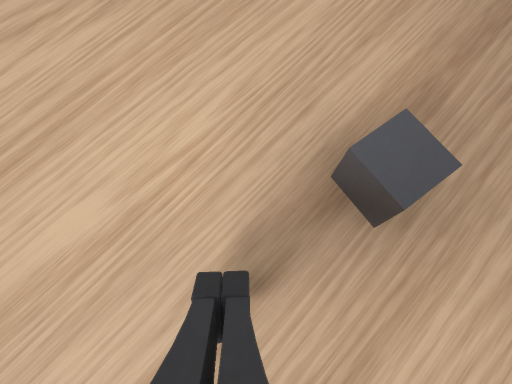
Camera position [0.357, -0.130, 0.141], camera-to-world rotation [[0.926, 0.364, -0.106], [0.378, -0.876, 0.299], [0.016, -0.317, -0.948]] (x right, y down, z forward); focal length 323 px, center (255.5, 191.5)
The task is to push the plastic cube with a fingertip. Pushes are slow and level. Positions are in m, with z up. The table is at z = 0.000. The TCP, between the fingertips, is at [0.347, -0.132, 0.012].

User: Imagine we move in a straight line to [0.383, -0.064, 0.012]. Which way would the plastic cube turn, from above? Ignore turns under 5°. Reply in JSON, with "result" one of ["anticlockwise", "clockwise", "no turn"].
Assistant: {"result": "clockwise"}

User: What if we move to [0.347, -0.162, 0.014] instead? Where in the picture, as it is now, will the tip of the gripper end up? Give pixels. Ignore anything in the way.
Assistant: [189, 375]

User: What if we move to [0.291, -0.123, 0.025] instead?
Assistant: [94, 210]

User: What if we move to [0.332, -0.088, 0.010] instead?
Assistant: [235, 181]

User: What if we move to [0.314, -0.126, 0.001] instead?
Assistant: [163, 249]
